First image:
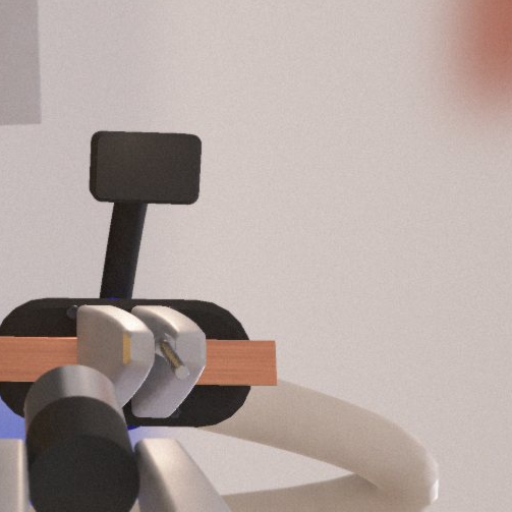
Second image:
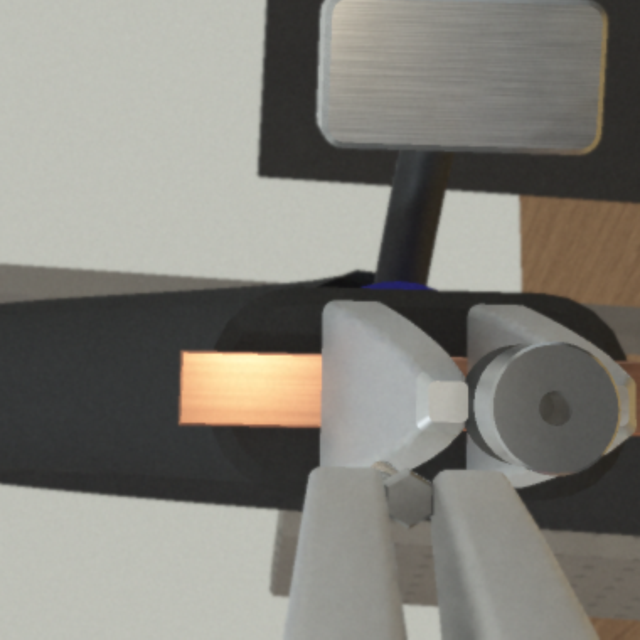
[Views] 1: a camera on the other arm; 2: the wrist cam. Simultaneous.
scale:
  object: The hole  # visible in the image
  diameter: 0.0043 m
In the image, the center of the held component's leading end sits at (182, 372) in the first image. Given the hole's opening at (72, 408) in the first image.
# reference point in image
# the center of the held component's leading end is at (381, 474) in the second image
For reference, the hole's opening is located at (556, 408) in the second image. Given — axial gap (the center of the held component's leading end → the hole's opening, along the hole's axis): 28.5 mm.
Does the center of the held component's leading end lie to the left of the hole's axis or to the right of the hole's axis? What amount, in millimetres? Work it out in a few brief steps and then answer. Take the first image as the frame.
Tip at (182, 372), hole at (72, 408)
Gap along the axis ≈ 28.5 mm
Pushed straight in, it lands at (212, 443)
Its miss has a component of 124.7 px to the right
Scale that way ≈ 5.77 px/mm
Offset = 124.7 / 5.77 = 21.6 mm
Answer: Right, 21.6 mm
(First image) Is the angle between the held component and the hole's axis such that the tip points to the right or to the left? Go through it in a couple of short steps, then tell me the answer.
Tip at (182, 372)
10 mm back along its center line: (171, 355)
If it were straight, that would be at (173, 353)
The difference has a component of 2.8 px to the left
At about 4.64 px/mm, that's 2.8 / 4.64 = 0.6 mm
Its rear end leans asin(0.6 / 10) = 3° that way, so its tip points to the right
Answer: Right
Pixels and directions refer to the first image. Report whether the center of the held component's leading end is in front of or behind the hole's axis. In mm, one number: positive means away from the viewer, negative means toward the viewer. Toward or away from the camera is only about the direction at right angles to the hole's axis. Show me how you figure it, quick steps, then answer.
The first image: tip at (182, 372), hole at (72, 408)
The second image: tip at (381, 474), hole at (556, 408)
Let g be the gap along the axis, d the offset away from the first image's camera, and s the offset to the right in the first image
s ≈ 21.6 mm
In the first image it looks 4.0 mm out along the axis: 0.46 g - 0.88 d + 0.13 s = 4.0
In the second image it looks 8.7 mm across the axis (down is positive): 0.98 d - 0.22 s = 8.7
Solving: g = 28.9 mm, d = 13.7 mm
Answer: 13.7
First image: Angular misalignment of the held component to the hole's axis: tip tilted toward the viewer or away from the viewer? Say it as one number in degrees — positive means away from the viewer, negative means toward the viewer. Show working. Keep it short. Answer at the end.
Tip at (182, 372)
10 mm back along its center line: (171, 355)
If it were straight, that would be at (173, 353)
The difference has a component of 1.9 px away from the viewer
At about 4.23 px/mm, that's 1.9 / 4.23 = 0.4 mm
Its rear end leans asin(0.4 / 10) = 2° that way, so its tip points toward the viewer
Answer: -2
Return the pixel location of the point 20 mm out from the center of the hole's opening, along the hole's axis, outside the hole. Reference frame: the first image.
(65, 359)
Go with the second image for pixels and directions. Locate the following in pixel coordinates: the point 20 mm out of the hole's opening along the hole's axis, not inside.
(595, 412)
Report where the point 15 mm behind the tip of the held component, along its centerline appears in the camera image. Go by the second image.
(404, 495)
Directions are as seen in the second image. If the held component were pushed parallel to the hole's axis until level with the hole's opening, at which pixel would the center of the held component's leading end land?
(357, 458)
